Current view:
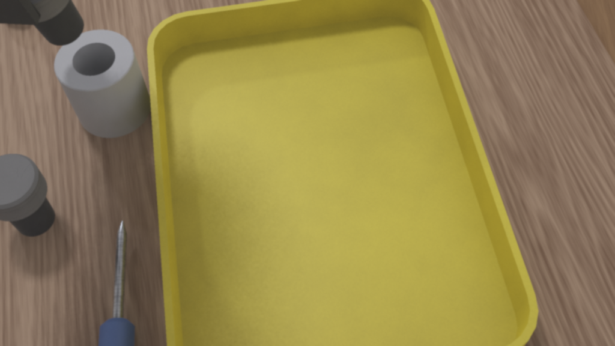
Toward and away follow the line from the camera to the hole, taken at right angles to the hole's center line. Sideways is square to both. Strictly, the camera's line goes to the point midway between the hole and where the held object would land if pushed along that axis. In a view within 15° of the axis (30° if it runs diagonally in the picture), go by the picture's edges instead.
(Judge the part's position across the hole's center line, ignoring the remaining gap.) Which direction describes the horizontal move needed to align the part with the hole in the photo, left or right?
Right

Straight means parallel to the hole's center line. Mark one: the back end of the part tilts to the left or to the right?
left

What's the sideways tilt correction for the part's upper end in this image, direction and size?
Right, 8°

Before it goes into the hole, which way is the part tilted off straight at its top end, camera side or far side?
Camera side

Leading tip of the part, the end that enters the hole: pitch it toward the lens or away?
Toward the lens

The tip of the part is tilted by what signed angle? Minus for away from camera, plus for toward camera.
-6°
